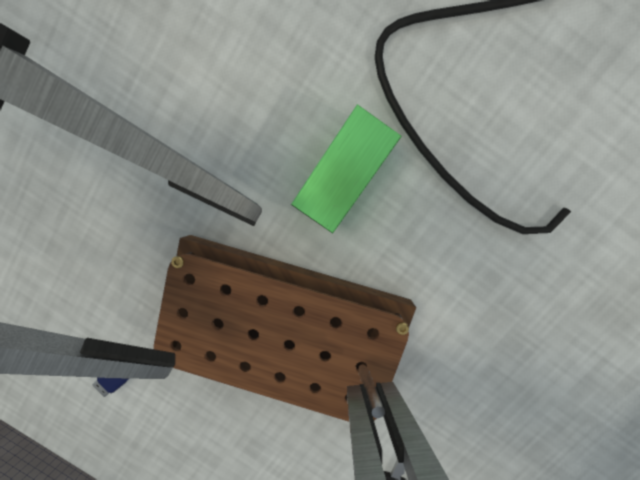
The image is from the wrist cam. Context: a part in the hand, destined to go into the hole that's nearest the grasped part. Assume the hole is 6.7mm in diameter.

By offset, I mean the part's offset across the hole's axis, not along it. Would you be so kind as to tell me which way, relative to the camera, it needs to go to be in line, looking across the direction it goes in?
Away from the camera
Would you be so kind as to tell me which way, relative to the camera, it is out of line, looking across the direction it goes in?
Toward the camera
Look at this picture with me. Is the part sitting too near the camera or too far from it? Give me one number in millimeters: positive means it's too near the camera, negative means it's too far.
+5.5 mm
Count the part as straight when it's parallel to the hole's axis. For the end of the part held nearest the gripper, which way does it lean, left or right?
right
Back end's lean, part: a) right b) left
a
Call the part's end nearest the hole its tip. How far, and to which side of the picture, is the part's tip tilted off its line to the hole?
8° to the left
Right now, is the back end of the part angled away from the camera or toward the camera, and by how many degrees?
Away from the camera, 2 degrees
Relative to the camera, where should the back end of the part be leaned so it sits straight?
Toward the camera
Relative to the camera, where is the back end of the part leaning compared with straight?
Away from the camera
